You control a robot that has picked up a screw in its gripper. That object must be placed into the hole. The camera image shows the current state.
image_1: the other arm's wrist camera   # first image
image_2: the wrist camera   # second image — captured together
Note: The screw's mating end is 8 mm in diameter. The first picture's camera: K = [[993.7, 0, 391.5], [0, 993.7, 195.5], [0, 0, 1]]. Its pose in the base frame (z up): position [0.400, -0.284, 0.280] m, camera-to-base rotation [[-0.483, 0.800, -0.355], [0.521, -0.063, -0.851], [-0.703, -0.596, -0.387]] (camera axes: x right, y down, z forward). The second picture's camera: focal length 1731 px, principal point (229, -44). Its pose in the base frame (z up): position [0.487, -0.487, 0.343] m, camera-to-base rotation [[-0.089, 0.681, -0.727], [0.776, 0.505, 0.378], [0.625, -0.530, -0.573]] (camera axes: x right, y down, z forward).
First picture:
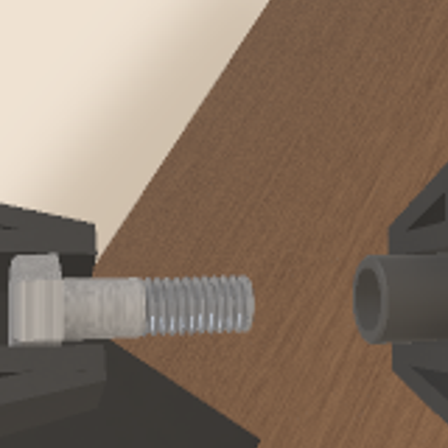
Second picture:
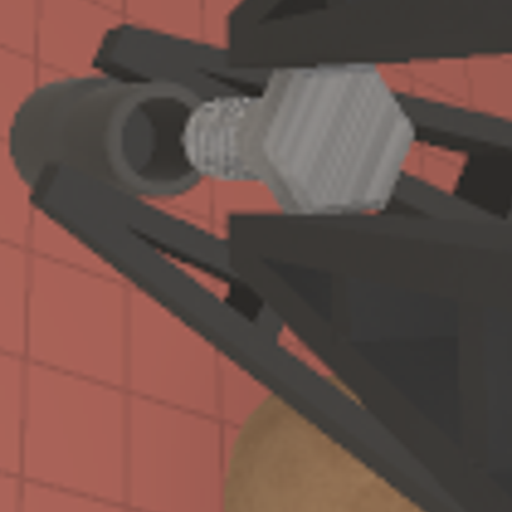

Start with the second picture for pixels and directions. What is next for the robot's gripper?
It's lined up and straight, so push it straight in.
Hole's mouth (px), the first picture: (367, 299)
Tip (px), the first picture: (246, 303)
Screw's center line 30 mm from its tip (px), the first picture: (14, 311)
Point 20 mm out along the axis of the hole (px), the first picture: (232, 304)
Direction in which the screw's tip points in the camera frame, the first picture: [0.91, 0.01, 0.41]
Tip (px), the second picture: (219, 139)
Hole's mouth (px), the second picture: (162, 139)
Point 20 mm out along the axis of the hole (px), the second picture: (225, 139)
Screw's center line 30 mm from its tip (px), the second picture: (341, 139)
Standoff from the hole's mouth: 18 mm
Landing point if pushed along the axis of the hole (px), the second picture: (162, 139)
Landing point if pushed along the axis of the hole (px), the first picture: (367, 299)
